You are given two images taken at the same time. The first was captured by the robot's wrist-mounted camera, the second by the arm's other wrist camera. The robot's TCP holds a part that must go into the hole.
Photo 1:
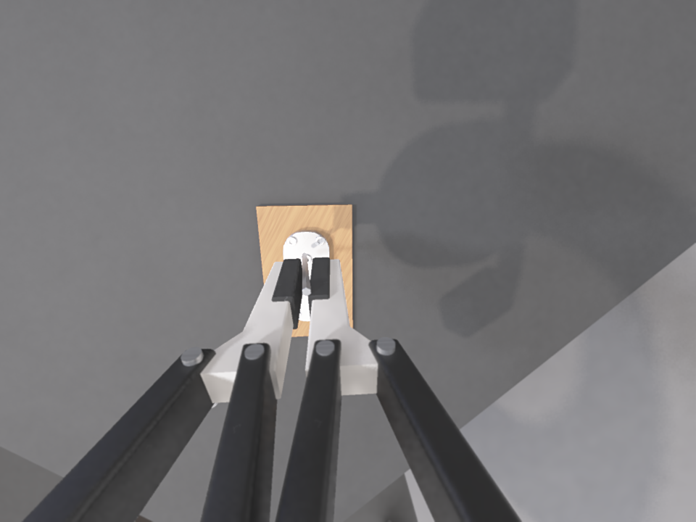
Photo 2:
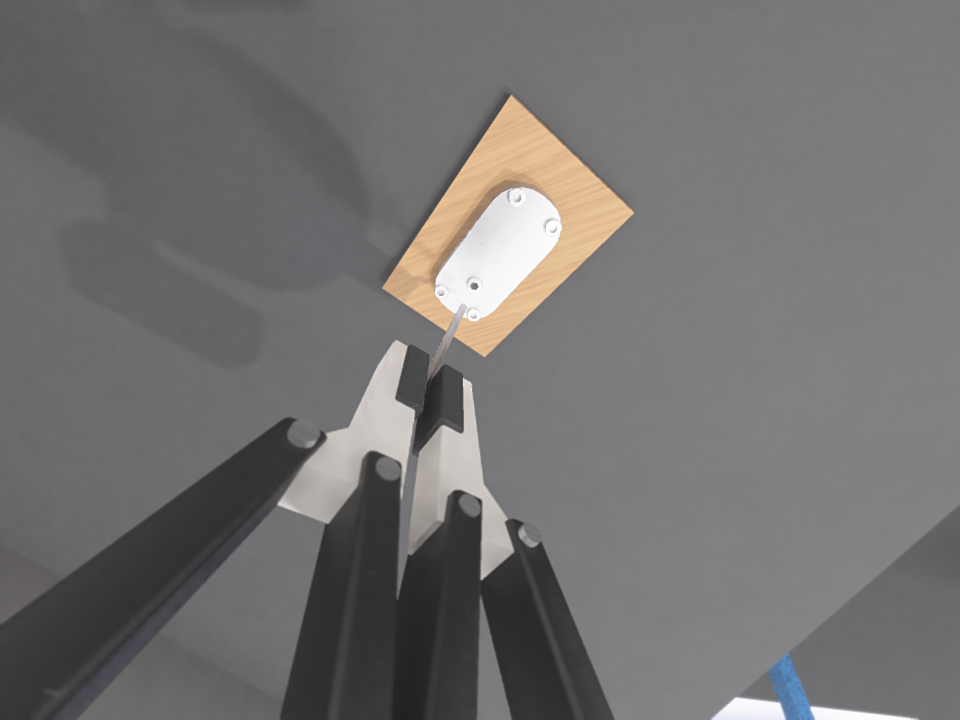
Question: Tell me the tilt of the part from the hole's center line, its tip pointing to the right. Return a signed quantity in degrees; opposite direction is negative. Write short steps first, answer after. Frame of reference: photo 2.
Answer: Tip at (463, 306)
30 mm back along its center line: (439, 354)
If it were straight, that would be at (449, 354)
The difference has a component of 9.3 px to the left
At about 3.12 px/mm, that's 9.3 / 3.12 = 3.0 mm
Its rear end leans asin(3.0 / 30) = 6° that way, so its tip points to the right
So: 6

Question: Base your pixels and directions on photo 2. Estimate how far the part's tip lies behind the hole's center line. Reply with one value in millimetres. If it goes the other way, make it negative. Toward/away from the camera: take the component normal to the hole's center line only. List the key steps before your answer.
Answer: Photo 2: tip at (463, 306), hole at (474, 286)
Photo 1: tip at (304, 255), hole at (306, 259)
Let g be the gap along the axis, d the offset away from photo 2's camera, and s the offset to the right in photo 2
s ≈ -1.8 mm
In photo 2 it looks 8.2 mm out along the axis: 0.48 g + 0.87 d + 0.01 s = 8.2
In photo 1 it looks -2.4 mm out along the axis: 0.28 g - 0.78 d + 0.56 s = -2.4
Solving: g = 8.4 mm, d = 4.8 mm
So: 4.8

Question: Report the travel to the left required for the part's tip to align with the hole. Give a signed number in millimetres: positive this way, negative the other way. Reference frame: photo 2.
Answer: -1.8

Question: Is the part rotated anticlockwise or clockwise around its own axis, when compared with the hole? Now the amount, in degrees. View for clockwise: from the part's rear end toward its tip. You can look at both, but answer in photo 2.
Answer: Hard to tell from this view: probably between 11° clockwise and 22° anticlockwise. A closer look or another angle would help.

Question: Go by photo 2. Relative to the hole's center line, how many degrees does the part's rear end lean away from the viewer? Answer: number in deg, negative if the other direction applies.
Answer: 3

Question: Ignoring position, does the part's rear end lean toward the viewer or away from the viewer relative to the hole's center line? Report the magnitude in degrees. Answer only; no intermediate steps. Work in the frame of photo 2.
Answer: Away, 3°
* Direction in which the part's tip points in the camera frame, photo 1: [-0.16, -0.19, 0.97]
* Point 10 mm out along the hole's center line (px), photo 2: (470, 299)
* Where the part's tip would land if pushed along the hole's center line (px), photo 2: (466, 295)
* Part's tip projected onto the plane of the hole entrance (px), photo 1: (305, 251)

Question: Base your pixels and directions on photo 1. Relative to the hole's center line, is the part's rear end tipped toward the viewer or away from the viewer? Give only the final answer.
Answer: Toward

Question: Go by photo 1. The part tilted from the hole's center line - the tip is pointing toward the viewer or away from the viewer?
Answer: Away

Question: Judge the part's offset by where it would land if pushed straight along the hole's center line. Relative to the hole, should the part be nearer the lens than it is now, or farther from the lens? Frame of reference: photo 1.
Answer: Farther
